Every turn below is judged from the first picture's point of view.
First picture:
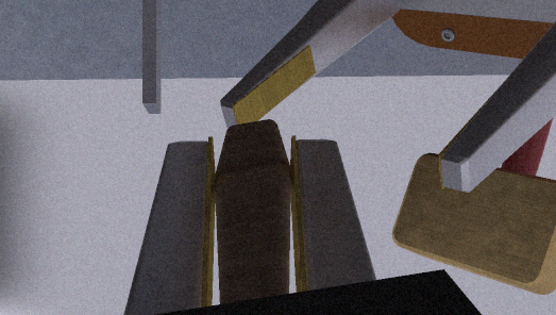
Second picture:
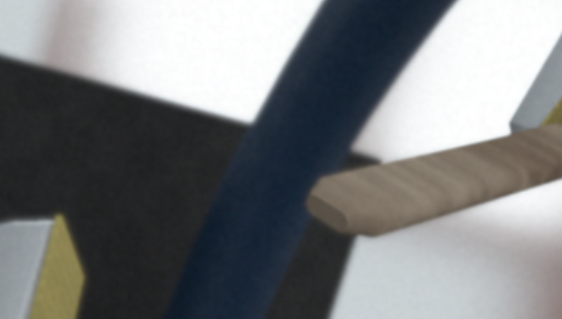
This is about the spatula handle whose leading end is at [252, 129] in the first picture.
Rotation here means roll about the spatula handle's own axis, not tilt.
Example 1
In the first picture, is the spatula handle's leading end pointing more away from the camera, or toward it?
away
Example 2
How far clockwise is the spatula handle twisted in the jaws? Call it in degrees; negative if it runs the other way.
-9
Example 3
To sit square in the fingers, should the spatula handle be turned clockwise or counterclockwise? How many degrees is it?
9 deg clockwise
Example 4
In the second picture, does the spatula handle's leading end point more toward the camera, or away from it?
toward
